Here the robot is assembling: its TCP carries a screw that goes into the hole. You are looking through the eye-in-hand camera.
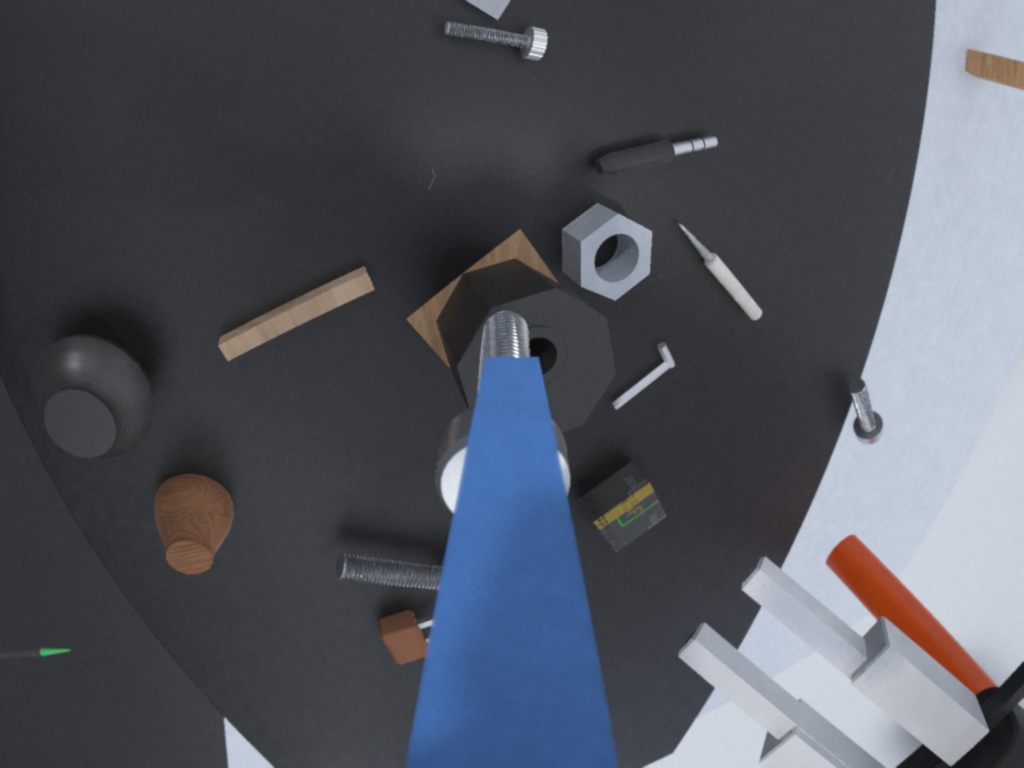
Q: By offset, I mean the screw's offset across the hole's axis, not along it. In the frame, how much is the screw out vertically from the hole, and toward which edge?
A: 16.2 mm, toward the top edge
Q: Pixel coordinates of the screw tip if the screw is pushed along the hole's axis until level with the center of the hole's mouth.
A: (498, 320)
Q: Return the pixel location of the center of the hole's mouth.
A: (537, 357)
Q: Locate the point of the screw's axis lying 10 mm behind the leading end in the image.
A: (505, 342)
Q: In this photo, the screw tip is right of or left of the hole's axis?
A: Left
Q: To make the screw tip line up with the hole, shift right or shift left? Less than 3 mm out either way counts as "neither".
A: Right
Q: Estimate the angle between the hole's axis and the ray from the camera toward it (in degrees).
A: 28
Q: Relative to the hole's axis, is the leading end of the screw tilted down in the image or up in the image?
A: Up
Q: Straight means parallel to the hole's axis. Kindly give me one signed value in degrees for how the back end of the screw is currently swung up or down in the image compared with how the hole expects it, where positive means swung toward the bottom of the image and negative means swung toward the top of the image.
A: +5°
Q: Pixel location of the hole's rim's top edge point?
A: (537, 337)
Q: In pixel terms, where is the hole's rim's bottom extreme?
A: (537, 376)
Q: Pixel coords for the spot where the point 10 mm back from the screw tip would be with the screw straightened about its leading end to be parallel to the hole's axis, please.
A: (513, 339)
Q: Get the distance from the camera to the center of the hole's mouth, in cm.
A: 21.8 cm
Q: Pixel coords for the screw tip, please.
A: (505, 330)
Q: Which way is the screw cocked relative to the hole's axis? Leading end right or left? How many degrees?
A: 15 degrees right
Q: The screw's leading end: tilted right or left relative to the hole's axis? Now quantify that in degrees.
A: 15 degrees right
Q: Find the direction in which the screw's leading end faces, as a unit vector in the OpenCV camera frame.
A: [0.00, -0.49, 0.87]
